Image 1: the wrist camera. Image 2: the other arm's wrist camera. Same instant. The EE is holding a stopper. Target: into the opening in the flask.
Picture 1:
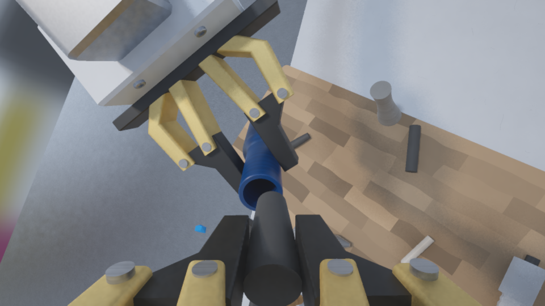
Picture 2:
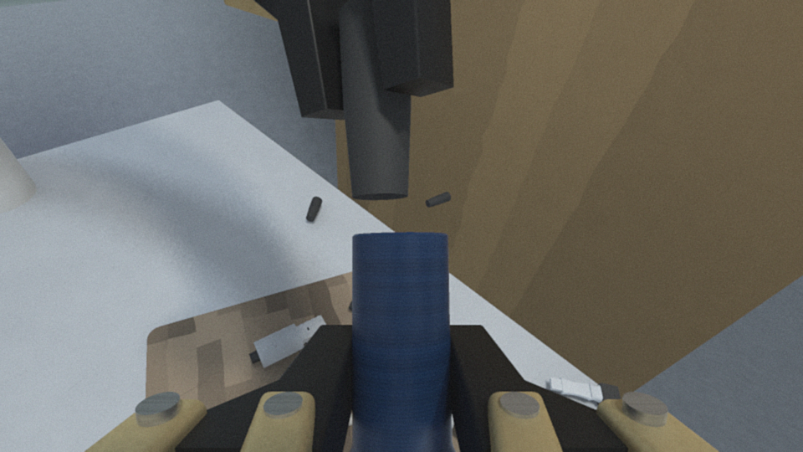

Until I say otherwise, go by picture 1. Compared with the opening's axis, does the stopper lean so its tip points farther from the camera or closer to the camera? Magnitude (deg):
farther, 2.2°
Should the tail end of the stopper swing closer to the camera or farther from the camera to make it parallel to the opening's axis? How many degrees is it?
farther, 2.2°
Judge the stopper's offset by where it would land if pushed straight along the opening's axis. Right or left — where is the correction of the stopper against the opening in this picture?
Left
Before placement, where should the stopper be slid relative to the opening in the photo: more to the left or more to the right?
It should be slid more to the left.
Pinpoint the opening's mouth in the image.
[260, 194]
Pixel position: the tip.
[271, 204]
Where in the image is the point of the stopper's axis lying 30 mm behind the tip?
[272, 265]
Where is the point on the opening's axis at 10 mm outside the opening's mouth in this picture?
[259, 208]
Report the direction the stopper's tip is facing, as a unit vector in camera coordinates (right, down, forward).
[-0.01, -0.36, 0.93]
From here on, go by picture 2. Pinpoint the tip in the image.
[380, 197]
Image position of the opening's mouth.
[400, 234]
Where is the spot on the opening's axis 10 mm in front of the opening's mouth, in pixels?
[399, 183]
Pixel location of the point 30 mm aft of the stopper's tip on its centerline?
[375, 50]
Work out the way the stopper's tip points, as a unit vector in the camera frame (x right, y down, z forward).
[0.03, 1.00, -0.04]
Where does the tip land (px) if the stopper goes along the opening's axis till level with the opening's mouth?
[380, 235]
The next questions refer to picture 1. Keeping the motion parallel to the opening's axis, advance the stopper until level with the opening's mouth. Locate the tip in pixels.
[271, 193]
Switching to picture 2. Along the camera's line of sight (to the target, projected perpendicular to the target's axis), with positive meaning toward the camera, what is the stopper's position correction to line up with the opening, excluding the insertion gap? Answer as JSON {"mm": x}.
{"mm": 2}
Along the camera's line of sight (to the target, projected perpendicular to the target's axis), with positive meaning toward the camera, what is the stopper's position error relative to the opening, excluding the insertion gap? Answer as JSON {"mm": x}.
{"mm": -2}
